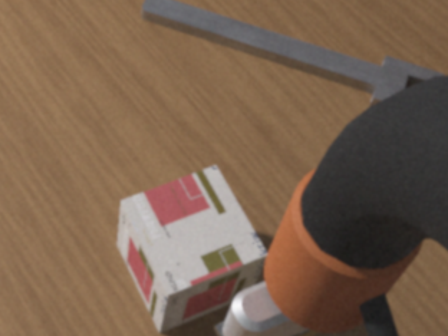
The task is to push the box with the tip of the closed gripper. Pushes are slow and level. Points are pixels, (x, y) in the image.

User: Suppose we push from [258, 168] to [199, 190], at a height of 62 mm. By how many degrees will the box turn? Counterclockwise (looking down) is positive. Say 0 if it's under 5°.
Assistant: 16
